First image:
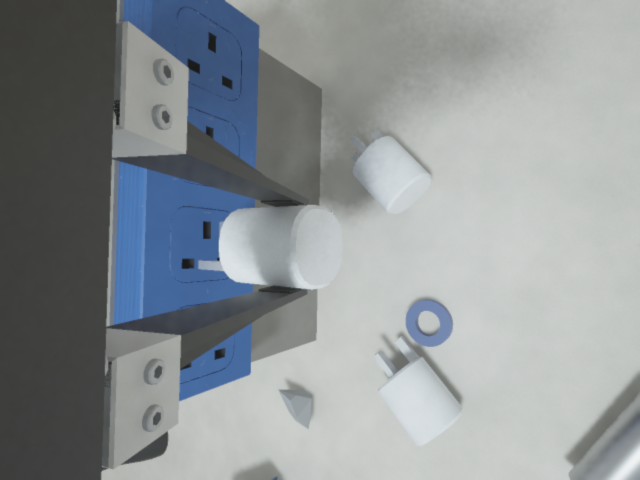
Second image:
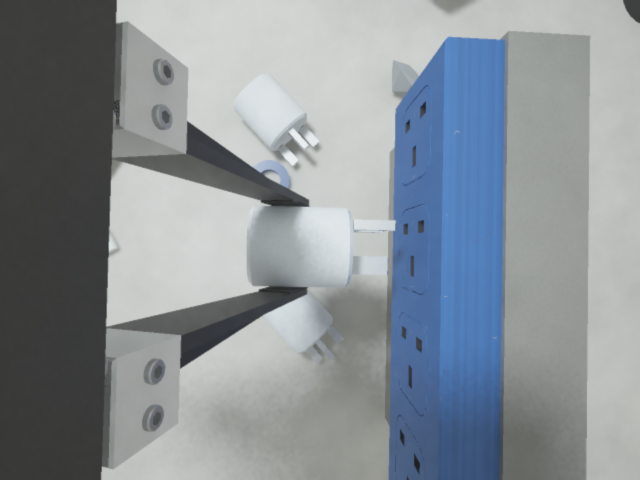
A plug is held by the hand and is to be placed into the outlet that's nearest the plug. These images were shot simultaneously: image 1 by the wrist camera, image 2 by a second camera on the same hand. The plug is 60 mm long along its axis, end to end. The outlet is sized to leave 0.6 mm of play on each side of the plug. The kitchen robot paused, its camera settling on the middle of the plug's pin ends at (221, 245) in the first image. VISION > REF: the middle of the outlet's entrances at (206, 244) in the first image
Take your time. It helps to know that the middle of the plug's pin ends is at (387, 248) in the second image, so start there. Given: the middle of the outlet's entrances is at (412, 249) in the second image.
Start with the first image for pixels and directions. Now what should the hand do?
It's lined up and straight, so push it straight in.
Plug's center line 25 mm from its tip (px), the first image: (258, 245)
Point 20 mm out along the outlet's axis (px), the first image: (233, 245)
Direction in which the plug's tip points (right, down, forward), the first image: [-0.83, -0.01, 0.56]
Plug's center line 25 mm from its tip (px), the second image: (331, 247)
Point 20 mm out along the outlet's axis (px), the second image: (368, 248)
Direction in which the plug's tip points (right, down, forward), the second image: [1.00, 0.02, 0.06]
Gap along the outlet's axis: 11 mm
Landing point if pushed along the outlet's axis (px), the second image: (412, 249)
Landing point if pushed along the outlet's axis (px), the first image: (206, 244)
